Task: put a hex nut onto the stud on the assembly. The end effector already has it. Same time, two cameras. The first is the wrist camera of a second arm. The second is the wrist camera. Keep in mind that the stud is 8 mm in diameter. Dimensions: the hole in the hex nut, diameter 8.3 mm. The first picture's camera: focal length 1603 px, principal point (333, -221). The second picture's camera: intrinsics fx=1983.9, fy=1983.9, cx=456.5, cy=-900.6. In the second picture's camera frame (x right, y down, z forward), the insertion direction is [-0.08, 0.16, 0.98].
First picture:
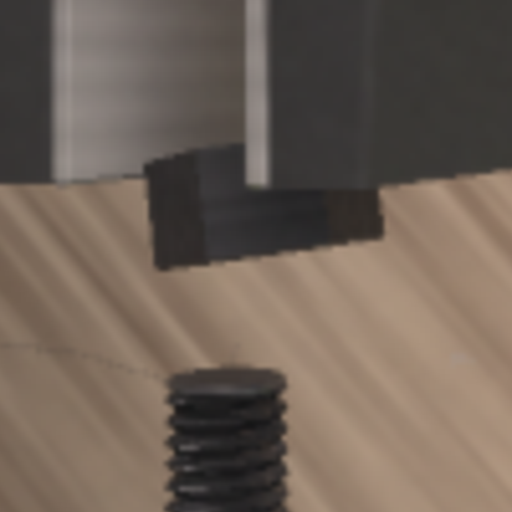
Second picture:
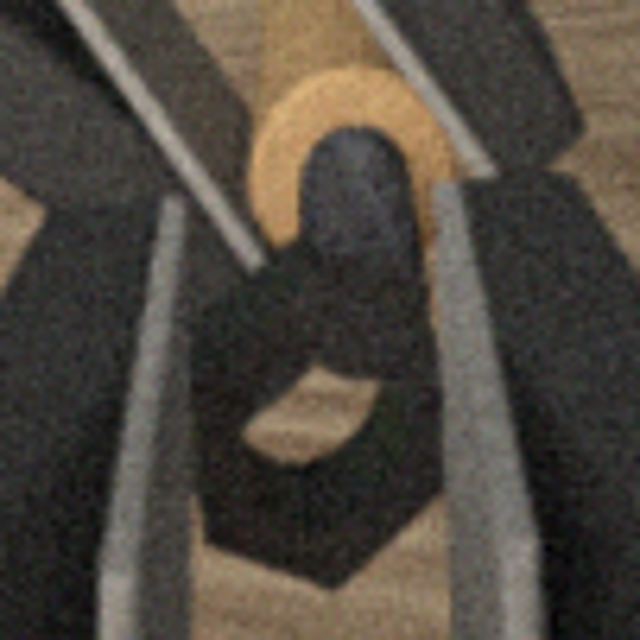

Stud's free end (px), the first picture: (226, 376)
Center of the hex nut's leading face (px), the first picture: (271, 255)
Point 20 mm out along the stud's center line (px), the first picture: (223, 59)
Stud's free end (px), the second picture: (365, 314)
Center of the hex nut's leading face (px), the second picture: (303, 376)
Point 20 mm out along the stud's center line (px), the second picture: (380, 494)
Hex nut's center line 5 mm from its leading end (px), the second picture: (317, 421)
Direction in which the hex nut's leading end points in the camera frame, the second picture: [-0.23, 0.15, 0.96]
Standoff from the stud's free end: 7.6 mm
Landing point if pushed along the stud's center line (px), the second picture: (302, 315)
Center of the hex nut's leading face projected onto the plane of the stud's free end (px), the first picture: (272, 381)
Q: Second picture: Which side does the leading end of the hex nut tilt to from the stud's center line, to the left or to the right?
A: Left
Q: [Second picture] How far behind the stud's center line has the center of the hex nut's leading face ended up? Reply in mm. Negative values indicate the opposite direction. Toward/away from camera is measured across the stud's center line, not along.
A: -0.3
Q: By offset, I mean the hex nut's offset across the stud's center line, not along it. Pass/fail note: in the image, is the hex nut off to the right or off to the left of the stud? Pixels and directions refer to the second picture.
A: Off to the left
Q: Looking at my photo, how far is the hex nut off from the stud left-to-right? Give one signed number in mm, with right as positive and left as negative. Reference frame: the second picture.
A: -3.7 mm
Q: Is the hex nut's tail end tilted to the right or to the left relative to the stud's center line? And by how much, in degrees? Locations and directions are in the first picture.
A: 6.4 deg left
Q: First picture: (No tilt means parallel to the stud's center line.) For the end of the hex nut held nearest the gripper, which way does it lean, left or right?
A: left
